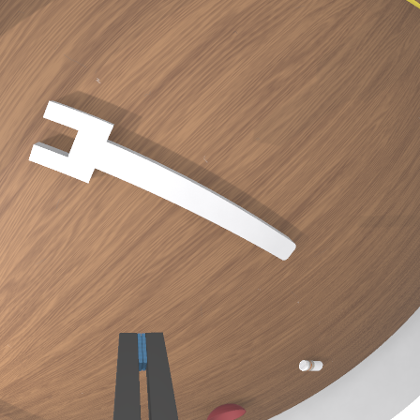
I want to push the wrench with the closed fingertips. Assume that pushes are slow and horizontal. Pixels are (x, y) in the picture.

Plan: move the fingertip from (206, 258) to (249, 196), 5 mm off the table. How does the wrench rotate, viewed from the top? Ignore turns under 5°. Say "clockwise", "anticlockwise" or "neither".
anticlockwise
